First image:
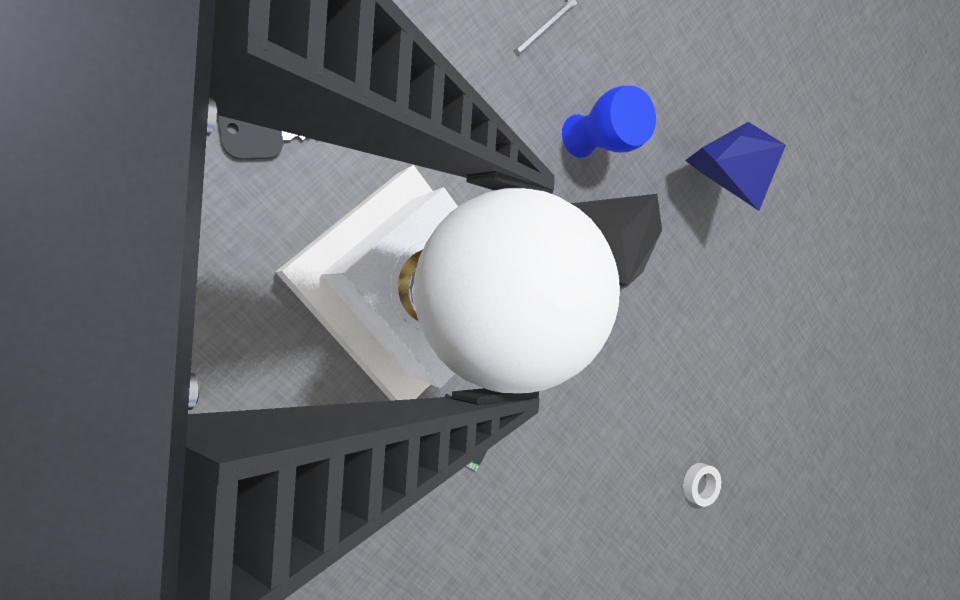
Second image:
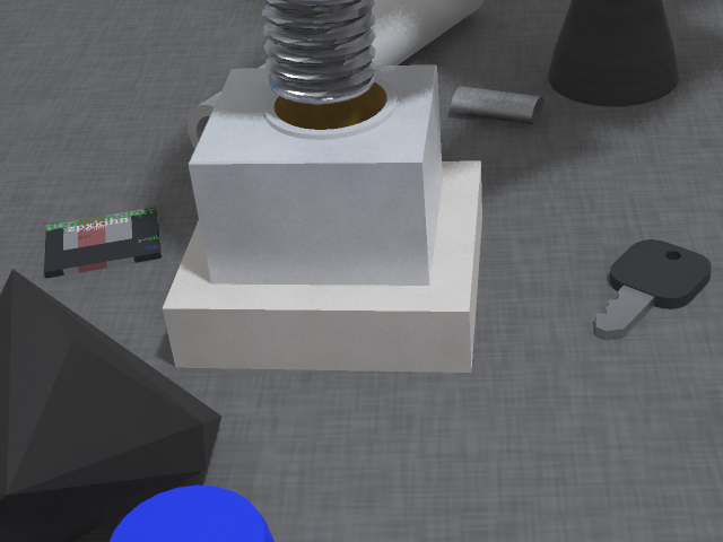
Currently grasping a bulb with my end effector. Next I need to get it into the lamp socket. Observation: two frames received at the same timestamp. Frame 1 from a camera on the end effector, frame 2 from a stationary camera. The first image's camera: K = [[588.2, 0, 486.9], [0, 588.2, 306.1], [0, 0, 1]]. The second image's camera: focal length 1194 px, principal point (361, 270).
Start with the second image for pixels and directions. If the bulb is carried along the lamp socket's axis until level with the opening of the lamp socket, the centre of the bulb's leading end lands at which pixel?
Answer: (323, 101)
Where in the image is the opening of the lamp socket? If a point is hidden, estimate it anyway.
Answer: (330, 101)
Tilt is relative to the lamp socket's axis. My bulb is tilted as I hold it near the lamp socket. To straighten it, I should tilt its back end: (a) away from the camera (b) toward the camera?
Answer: b
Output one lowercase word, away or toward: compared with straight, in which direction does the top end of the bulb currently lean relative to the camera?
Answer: away
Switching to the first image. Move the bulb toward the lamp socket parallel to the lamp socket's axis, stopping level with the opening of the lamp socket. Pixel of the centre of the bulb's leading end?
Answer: (438, 290)
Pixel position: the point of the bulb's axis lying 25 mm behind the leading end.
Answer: (470, 290)
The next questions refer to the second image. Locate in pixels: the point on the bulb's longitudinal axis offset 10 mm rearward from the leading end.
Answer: (319, 42)
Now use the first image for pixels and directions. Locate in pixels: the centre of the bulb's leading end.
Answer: (443, 290)
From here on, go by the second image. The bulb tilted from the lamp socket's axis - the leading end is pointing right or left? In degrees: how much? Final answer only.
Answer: 4° left
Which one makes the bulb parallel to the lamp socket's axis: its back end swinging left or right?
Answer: left
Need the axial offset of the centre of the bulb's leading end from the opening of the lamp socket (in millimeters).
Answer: 5.0
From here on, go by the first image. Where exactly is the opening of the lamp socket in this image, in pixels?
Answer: (435, 286)
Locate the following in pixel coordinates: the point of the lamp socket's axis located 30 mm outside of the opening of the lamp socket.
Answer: (473, 286)
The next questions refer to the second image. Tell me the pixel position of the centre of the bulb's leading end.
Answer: (321, 82)
